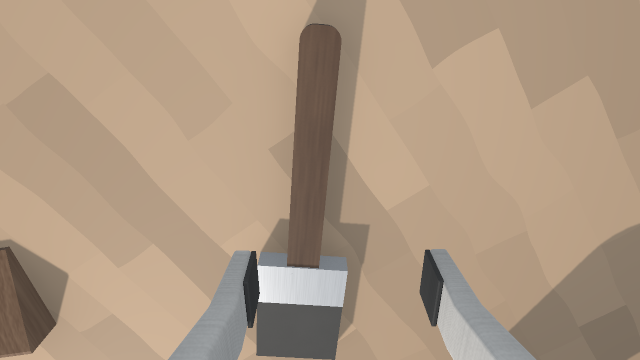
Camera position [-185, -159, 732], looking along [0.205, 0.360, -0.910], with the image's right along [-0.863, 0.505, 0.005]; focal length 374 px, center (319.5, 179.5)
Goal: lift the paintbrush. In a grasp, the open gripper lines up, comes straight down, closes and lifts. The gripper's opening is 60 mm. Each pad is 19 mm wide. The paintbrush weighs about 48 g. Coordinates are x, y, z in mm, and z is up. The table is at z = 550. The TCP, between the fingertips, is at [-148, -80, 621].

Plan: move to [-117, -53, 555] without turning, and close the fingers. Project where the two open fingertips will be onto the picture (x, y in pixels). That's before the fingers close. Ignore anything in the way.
[257, 252] and [362, 251]

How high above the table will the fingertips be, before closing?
5 mm

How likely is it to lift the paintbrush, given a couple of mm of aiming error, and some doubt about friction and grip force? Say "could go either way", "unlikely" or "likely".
could go either way
